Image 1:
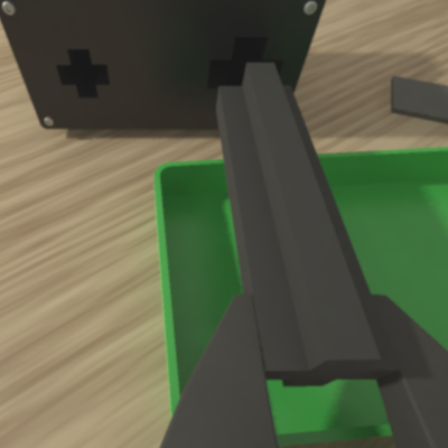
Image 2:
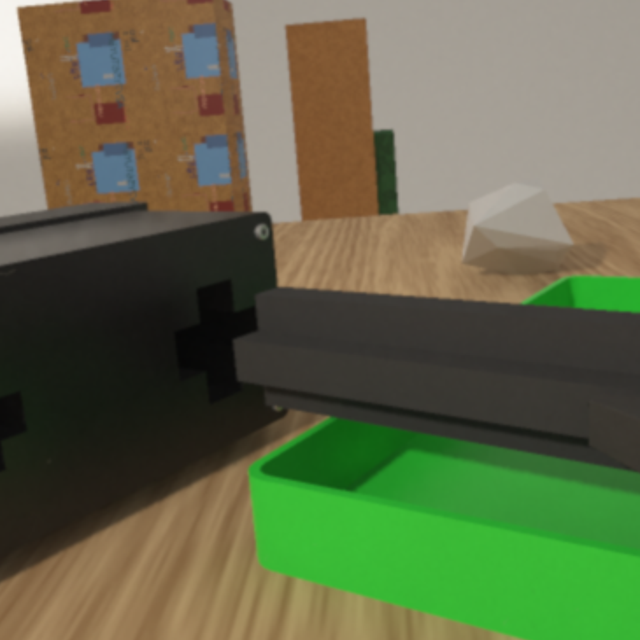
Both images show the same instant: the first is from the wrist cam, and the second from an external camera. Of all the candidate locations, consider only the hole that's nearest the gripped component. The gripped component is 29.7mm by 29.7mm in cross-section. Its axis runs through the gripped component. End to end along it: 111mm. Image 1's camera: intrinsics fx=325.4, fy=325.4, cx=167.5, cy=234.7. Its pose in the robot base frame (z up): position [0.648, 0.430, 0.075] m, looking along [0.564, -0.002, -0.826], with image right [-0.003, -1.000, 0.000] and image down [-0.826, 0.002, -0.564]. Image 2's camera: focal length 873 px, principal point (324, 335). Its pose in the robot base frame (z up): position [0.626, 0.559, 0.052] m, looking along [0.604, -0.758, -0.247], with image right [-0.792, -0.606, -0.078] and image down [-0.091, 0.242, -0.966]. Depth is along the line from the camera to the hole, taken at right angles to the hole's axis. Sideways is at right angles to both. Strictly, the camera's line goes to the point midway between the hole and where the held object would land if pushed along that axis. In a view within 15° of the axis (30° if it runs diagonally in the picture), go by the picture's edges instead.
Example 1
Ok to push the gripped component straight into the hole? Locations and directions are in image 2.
Yes. It's lined up and straight, so push it straight in.
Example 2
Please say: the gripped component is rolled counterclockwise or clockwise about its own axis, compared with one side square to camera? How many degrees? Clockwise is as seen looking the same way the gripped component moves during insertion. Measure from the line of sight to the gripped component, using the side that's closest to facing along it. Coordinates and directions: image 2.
19.3° counterclockwise
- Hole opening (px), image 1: (244, 74)
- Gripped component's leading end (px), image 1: (252, 97)
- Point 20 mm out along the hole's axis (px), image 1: (250, 100)
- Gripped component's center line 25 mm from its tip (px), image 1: (262, 136)
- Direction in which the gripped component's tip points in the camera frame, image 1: [-0.01, -0.83, 0.56]
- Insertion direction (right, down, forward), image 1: [0.00, -0.83, 0.56]
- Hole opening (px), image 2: (220, 341)
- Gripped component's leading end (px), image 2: (273, 345)
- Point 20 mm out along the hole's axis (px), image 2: (275, 348)
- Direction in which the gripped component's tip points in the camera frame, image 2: [-0.79, -0.09, 0.60]
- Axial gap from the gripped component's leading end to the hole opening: 18.8 mm
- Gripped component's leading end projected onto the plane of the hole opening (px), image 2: (222, 338)
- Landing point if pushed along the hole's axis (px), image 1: (246, 73)
